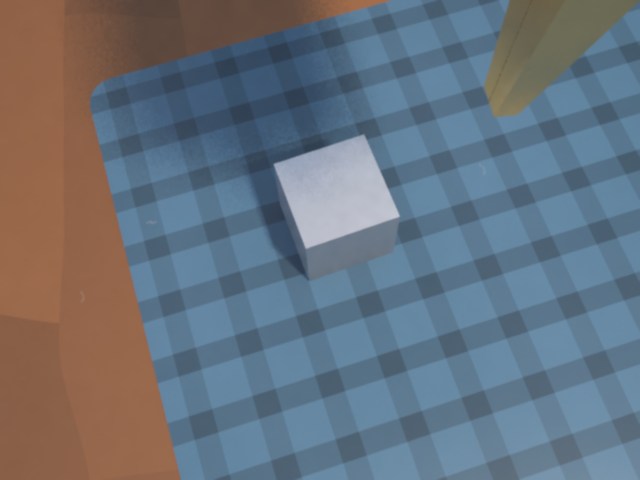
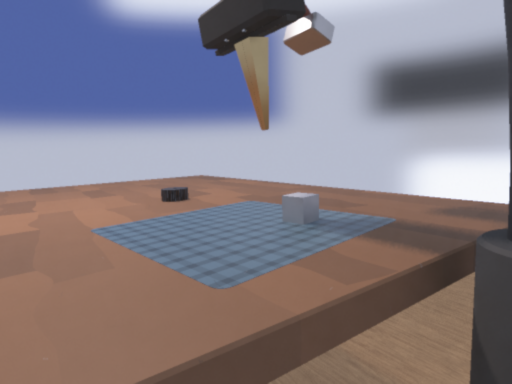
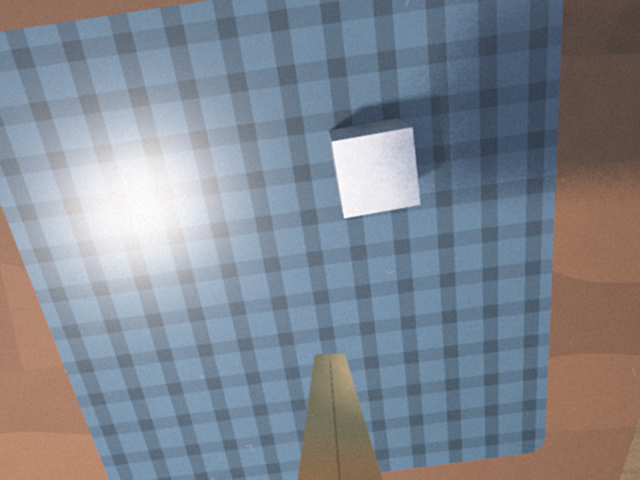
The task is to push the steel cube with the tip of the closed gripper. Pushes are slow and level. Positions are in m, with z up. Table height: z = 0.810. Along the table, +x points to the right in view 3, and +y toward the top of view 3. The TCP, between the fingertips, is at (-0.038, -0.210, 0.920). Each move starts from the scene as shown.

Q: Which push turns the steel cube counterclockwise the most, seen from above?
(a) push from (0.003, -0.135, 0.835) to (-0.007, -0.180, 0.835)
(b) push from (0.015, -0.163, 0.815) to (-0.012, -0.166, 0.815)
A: (b)

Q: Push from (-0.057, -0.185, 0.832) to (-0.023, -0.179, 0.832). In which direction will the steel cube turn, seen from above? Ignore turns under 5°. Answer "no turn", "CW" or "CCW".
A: no turn
